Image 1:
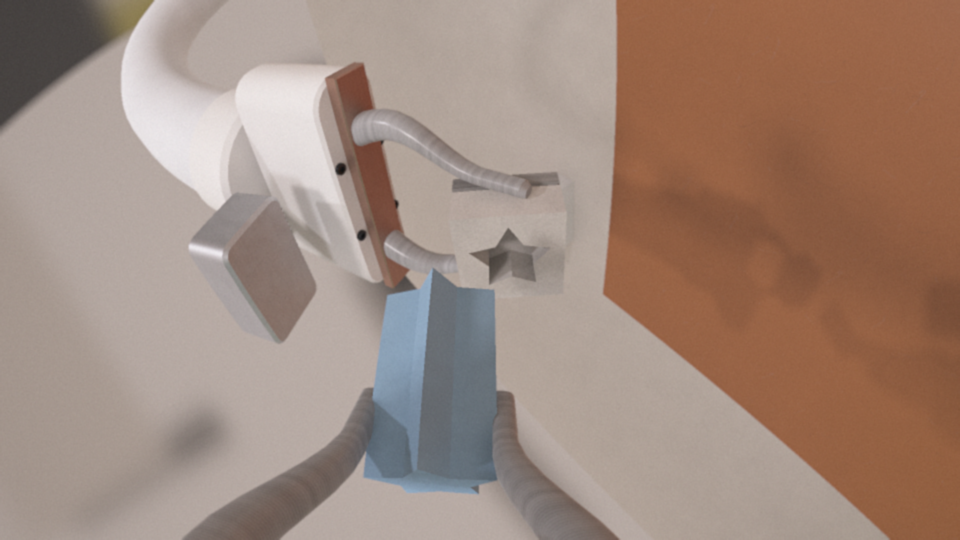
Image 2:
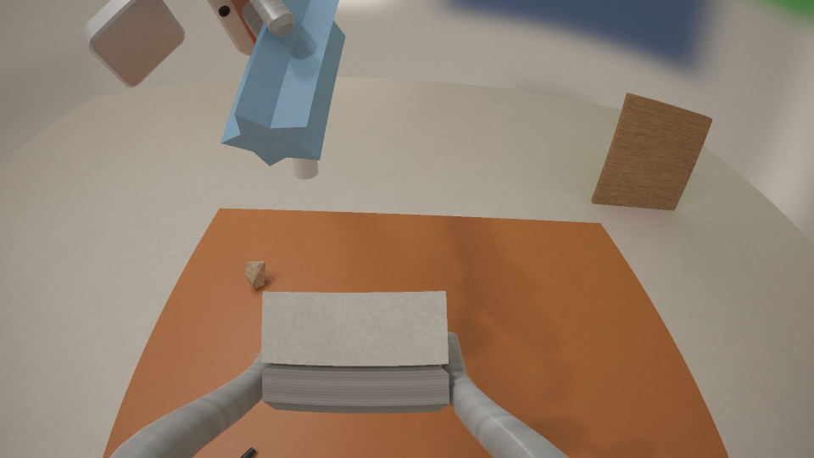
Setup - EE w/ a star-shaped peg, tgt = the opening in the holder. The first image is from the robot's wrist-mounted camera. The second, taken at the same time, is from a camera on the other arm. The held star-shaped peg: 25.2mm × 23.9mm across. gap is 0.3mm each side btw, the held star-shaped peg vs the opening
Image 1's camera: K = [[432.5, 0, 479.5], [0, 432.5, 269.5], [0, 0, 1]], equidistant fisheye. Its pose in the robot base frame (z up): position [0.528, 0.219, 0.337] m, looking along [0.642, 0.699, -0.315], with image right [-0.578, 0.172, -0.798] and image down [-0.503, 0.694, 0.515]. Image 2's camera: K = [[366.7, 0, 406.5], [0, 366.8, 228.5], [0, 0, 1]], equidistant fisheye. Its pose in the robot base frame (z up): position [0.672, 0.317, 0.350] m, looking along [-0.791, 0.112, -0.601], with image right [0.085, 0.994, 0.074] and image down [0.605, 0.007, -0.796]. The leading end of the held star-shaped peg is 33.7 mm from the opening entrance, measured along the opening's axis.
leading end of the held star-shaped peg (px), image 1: (442, 302)
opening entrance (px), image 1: (510, 260)
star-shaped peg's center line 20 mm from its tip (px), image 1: (438, 379)
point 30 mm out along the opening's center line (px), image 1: (514, 336)
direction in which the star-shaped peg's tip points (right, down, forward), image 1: [0.00, -0.77, 0.64]
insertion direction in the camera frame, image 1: [0.01, -0.71, 0.70]
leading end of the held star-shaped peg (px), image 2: (269, 143)
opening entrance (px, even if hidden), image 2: (359, 300)
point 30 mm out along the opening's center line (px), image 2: (360, 183)
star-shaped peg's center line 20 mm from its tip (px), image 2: (288, 76)
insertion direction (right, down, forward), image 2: [0.02, 0.96, -0.28]
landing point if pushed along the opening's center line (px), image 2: (255, 291)
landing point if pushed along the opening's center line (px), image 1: (451, 214)
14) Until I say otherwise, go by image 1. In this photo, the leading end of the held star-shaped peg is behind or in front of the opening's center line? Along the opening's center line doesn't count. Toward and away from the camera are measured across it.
in front
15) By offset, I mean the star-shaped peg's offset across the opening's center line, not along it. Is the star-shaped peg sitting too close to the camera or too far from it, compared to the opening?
Too close
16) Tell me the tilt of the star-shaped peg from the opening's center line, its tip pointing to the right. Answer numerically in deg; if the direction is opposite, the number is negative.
-1
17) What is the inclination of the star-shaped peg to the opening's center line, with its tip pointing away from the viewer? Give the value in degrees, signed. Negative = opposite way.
-5
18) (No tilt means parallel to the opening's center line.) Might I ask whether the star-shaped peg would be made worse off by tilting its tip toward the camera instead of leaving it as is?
Yes
